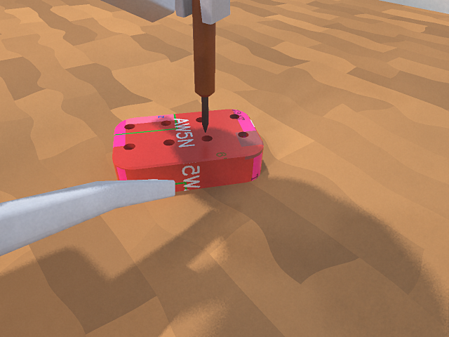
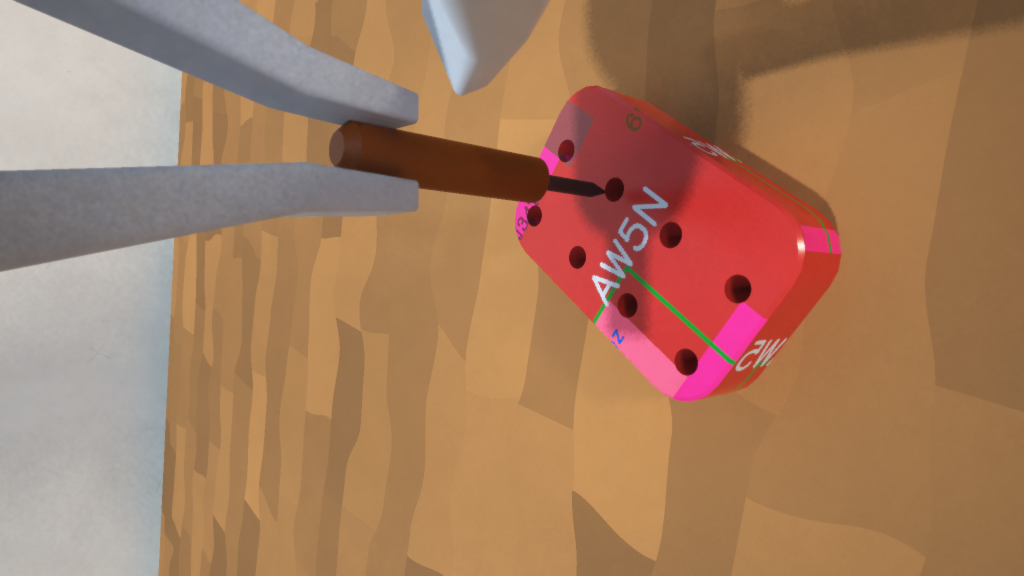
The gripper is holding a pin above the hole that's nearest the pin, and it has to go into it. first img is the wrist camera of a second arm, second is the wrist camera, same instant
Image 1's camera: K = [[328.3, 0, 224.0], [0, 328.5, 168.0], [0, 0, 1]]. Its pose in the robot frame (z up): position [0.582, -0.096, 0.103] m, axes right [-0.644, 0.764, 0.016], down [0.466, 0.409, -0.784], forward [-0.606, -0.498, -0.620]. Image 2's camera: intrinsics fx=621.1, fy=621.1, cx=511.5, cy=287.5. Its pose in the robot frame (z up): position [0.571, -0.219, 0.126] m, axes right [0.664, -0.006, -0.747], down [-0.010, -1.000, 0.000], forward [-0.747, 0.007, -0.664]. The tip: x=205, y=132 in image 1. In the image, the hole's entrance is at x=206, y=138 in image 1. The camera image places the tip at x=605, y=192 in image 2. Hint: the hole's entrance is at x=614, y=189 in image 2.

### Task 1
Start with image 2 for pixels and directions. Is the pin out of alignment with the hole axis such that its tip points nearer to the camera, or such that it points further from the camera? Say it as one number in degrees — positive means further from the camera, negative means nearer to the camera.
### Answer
-1
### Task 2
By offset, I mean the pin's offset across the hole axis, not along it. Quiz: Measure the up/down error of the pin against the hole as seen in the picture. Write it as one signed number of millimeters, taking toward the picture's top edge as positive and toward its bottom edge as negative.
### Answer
-0.9 mm
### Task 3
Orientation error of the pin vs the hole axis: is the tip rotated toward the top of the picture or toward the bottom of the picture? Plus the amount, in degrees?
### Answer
0 degrees
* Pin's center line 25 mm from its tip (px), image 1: x=204, y=87
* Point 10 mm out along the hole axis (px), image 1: x=206, y=121
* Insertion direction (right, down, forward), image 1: [-0.02, 0.78, 0.62]
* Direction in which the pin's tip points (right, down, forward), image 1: [-0.03, 0.79, 0.62]
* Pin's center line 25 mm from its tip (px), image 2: x=527, y=179
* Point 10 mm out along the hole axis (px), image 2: x=586, y=185
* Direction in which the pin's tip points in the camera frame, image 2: [0.75, 0.01, 0.66]
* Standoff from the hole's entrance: 3.3 mm
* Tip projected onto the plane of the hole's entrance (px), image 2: x=614, y=193
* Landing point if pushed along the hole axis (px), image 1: x=205, y=137
